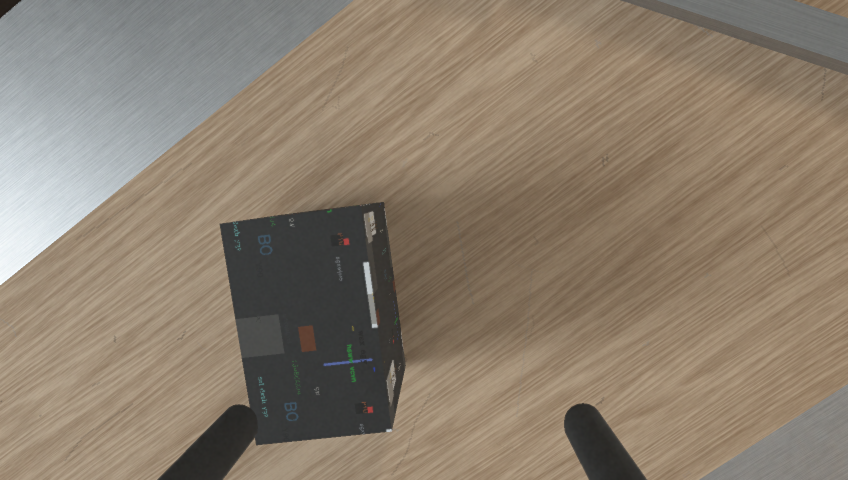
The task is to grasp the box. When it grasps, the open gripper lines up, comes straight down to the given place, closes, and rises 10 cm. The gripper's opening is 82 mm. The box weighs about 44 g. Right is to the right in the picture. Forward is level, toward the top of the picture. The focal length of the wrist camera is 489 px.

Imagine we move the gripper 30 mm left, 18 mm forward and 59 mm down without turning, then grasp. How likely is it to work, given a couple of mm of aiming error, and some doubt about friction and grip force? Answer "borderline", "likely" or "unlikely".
likely

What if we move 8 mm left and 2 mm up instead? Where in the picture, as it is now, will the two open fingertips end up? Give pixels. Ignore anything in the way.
(225, 426) and (534, 426)

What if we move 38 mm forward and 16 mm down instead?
(274, 273) and (553, 269)

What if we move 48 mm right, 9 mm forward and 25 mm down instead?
(436, 362) and (700, 360)

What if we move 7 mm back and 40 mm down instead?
(301, 390) and (534, 389)

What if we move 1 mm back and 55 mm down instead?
(312, 356) and (527, 355)

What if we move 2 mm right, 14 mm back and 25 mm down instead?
(295, 428) and (550, 427)

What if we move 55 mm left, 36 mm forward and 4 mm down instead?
(64, 286) and (357, 282)
